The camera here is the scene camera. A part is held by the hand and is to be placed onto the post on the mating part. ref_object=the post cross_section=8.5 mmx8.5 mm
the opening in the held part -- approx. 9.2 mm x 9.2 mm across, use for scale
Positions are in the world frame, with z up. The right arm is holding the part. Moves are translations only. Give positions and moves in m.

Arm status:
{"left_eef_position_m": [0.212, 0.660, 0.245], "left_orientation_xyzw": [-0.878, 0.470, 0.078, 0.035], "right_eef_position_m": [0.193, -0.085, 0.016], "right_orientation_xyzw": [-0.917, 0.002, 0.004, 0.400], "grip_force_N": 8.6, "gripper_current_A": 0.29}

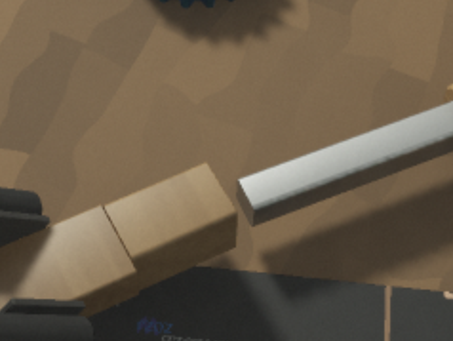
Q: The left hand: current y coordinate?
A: 0.660

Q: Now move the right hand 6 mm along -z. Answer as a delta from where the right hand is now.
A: [0.000, 0.000, -0.006]
